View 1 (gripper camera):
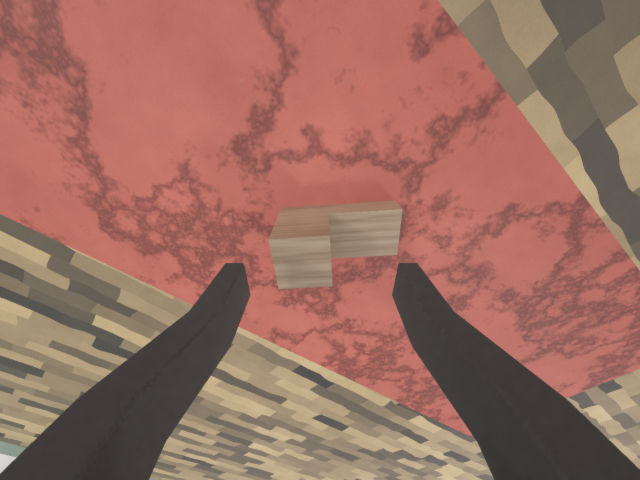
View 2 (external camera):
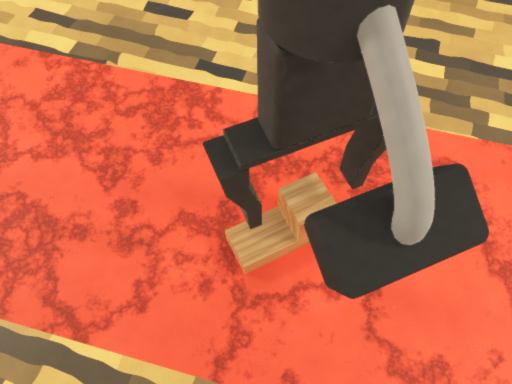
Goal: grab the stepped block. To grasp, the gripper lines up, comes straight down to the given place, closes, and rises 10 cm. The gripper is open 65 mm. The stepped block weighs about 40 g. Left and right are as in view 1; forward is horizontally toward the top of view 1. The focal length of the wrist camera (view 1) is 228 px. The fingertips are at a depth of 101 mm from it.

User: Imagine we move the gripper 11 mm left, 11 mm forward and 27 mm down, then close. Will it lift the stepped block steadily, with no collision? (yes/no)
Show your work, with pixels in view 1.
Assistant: Open fingertips: (238, 230) and (363, 230)
Their height above the table: 39 mm
Way in: clear.
The fingers overlap it by 5 mm from their tips.
Width at the pads: 31 mm
Once gripped, the pads press on it head-on.
Weight: about 40 g
Center of mass: (325, 238), 19 mm horizontally from the middle of where it's gripped
The pads can hold that.
Answer: yes
